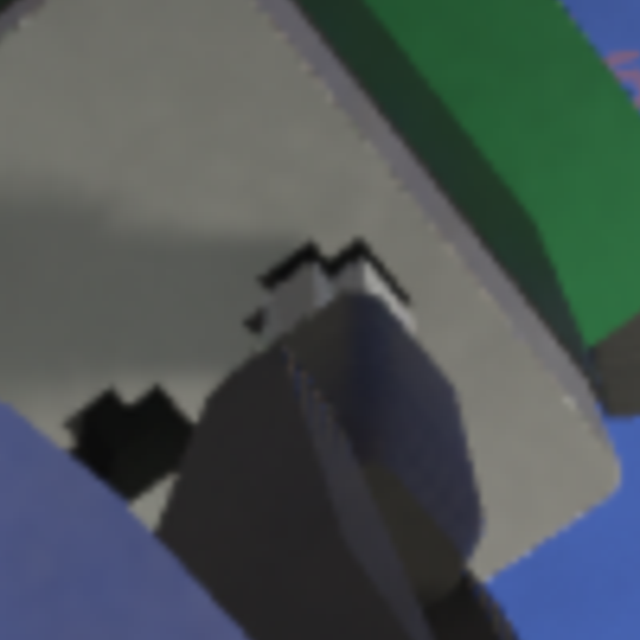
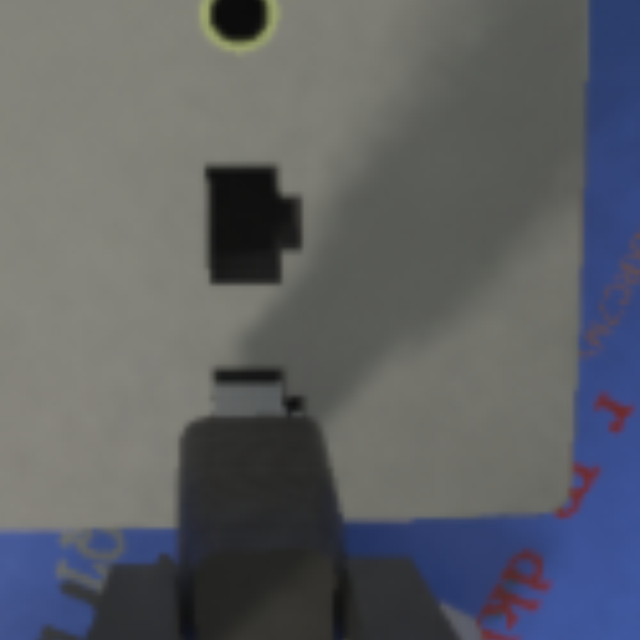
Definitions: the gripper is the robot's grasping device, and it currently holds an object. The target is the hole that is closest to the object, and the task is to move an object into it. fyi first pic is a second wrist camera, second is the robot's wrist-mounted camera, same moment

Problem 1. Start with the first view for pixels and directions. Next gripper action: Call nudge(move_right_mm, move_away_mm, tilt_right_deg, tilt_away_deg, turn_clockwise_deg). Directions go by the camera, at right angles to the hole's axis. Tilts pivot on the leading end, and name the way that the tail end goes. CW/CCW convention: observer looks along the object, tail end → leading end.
nudge(-0.1, -0.2, 0, 0, 0)
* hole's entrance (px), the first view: [327, 312]
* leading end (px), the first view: [330, 328]
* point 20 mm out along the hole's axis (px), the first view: [334, 406]
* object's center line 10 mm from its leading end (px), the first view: [333, 374]
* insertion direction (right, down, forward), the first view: [-0.02, -0.32, 0.95]
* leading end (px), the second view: [247, 436]
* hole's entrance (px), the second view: [248, 424]
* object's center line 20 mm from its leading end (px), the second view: [254, 512]
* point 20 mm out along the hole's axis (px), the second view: [255, 497]
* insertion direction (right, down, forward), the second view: [-0.02, -0.32, 0.95]
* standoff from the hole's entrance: 3.4 mm
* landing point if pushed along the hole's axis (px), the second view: [246, 425]
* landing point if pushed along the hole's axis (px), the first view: [329, 313]
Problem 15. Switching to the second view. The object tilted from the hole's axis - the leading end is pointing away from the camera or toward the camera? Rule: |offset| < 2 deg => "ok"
ok
